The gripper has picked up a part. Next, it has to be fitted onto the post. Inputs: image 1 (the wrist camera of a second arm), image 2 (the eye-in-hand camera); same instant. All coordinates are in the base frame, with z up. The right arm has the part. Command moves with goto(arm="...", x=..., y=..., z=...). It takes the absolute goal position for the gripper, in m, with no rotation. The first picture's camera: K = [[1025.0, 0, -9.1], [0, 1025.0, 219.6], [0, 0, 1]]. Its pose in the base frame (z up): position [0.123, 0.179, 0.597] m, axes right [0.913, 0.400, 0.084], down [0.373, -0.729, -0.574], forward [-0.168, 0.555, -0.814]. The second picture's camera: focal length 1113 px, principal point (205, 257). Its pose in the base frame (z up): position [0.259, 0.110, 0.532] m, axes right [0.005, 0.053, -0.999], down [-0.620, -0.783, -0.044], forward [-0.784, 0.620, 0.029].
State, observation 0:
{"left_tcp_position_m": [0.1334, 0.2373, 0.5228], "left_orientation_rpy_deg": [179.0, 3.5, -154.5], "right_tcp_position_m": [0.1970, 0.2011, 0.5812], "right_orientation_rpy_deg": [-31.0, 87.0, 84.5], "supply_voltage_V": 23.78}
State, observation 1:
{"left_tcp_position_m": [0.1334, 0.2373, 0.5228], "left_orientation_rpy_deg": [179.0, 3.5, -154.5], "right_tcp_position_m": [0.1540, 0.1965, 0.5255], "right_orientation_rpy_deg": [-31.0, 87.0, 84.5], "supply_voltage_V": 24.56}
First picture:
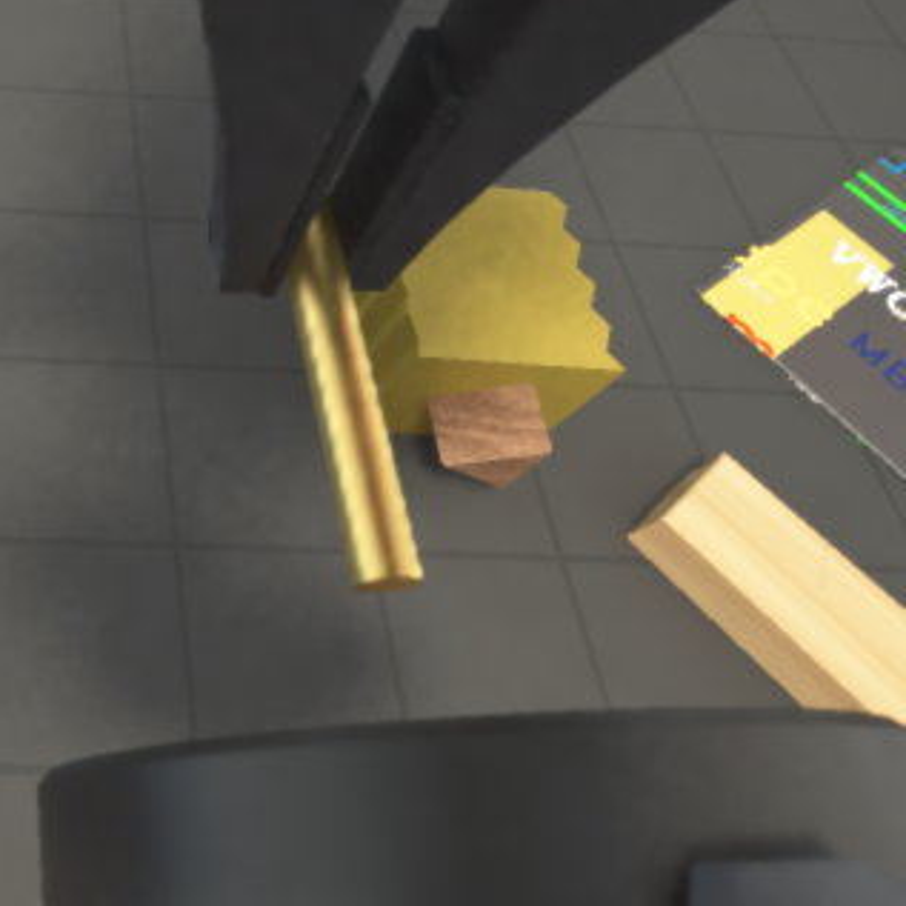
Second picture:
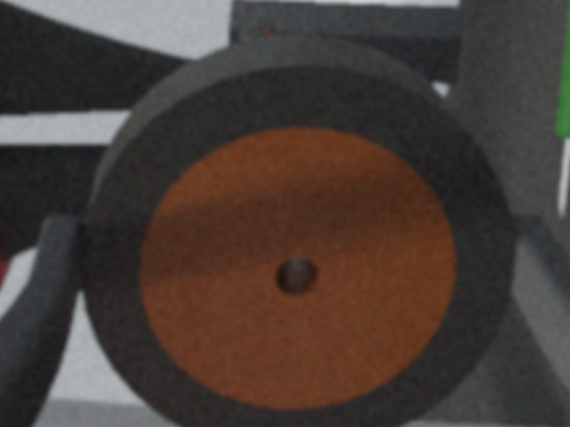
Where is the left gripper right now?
[0.1334, 0.2373, 0.5228]
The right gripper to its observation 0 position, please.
goto(arm="right", x=0.1970, y=0.2011, z=0.5812)
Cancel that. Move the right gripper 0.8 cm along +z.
goto(arm="right", x=0.1540, y=0.1965, z=0.5335)
